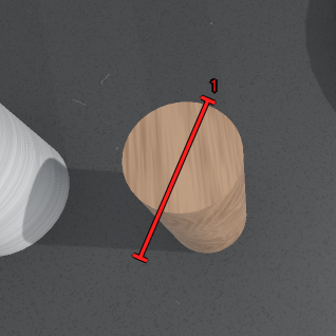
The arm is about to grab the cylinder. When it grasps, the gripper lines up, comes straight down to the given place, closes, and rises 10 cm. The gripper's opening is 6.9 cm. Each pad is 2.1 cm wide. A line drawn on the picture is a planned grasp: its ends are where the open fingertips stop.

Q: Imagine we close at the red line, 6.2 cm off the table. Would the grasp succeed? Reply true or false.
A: true
